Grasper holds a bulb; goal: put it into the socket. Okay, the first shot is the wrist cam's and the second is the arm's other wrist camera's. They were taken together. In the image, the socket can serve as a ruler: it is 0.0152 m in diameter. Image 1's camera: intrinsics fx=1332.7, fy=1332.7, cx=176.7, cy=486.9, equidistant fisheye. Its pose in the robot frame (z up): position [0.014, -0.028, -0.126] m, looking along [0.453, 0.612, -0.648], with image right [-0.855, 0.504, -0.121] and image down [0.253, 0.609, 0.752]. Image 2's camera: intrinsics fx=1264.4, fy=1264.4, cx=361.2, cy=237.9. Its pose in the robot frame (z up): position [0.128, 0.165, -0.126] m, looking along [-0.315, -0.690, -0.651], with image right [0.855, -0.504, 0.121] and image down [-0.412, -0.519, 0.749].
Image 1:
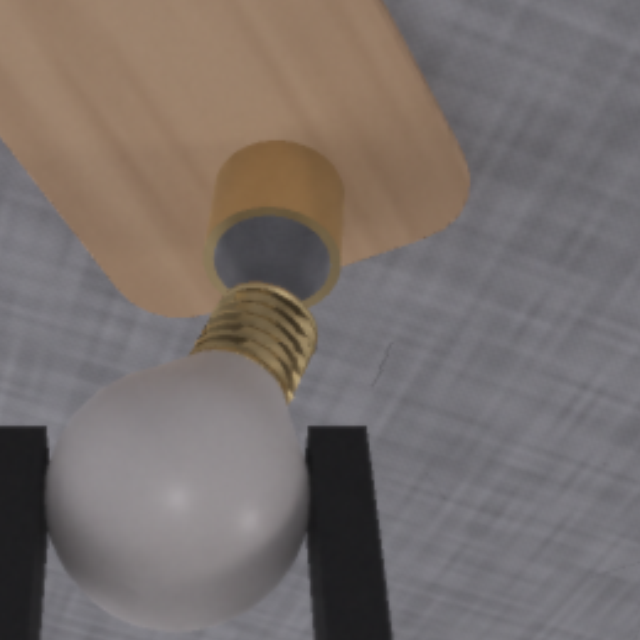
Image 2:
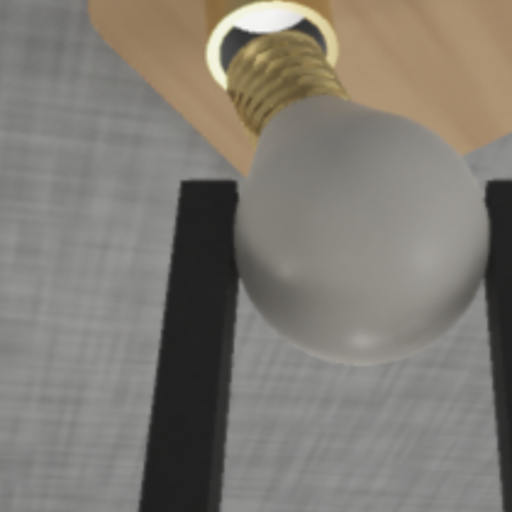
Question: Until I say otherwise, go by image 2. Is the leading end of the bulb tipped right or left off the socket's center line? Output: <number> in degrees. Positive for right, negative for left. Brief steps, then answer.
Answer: Leading end at [273, 69]
30 mm back along its center line: [356, 228]
If it were straight, that would be at [293, 240]
The difference has a component of 64.9 px right
At about 8.56 px/mm, that's 64.9 / 8.56 = 7.6 mm
Its tail end leans asin(7.6 / 30) = 15° that way, so its leading end points left
Final answer: -15
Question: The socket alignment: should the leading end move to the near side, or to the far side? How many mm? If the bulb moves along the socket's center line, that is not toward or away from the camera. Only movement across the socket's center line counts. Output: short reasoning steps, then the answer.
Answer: Image 2: leading end at [273, 69], socket at [273, 53]
Image 1: leading end at [268, 322], socket at [271, 262]
Let g be the gap along the axis, d the offset away from image 2's camera, and s the offset to the right in image 2
s ≈ -0.2 mm
In image 2 it looks 2.1 mm out along the axis: 0.65 g + 0.76 d = 2.1
In image 1 it looks 7.7 mm out along the axis: 0.64 g - 0.77 d + 0.05 s = 7.7
Solving: g = 7.6 mm, d = -3.7 mm
Final answer: Far side, 3.7 mm
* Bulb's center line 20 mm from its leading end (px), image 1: [213, 428]
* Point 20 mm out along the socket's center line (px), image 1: [260, 368]
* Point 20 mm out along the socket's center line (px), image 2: [284, 156]
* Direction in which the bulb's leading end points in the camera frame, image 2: [-0.37, -0.70, 0.61]
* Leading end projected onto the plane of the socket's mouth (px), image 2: [269, 32]
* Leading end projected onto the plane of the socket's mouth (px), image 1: [272, 284]
